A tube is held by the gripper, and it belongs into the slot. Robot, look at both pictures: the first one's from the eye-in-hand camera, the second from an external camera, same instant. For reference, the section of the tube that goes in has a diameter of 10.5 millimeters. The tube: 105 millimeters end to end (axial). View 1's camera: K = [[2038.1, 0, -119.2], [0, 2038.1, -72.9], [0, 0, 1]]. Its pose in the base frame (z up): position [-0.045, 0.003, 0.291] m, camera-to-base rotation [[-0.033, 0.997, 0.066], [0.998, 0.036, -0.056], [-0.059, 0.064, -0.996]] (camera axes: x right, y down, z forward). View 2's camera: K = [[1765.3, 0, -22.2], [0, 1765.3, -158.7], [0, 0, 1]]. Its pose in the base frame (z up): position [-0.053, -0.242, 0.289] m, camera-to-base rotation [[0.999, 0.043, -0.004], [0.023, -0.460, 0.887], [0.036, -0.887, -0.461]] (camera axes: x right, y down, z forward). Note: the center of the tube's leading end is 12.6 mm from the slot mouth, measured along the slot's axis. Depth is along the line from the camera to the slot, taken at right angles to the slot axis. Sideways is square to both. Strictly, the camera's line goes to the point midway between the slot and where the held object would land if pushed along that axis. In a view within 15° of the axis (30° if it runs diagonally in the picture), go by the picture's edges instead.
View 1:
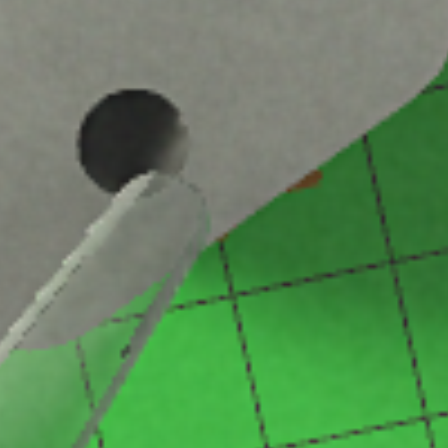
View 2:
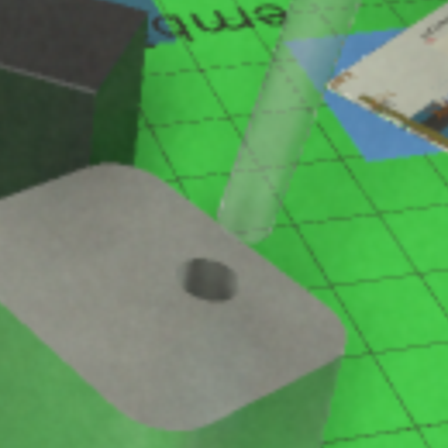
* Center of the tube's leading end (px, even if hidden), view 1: [163, 217]
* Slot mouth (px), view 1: [133, 143]
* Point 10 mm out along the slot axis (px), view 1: [144, 166]
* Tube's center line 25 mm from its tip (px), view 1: [114, 288]
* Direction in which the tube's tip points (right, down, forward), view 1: [0.32, -0.14, 0.94]
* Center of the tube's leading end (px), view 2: [243, 222]
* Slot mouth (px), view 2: [208, 279]
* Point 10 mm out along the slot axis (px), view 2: [217, 237]
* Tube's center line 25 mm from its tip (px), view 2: [274, 140]
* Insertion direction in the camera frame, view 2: [-0.11, 0.91, 0.40]
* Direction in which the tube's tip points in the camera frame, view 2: [-0.12, 0.73, 0.67]
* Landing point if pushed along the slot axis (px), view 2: [232, 276]
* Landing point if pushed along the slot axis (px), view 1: [147, 186]

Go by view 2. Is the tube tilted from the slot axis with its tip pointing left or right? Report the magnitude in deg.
5 degrees left

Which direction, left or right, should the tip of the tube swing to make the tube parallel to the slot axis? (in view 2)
Right

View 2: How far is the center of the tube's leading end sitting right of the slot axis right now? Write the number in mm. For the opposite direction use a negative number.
4.3

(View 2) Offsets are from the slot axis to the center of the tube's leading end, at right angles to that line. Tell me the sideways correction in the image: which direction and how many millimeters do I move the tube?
Left, 4.3 mm

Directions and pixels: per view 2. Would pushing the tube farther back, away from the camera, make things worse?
Yes

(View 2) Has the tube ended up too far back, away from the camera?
Yes

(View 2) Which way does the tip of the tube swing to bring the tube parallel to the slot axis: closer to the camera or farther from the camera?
Closer
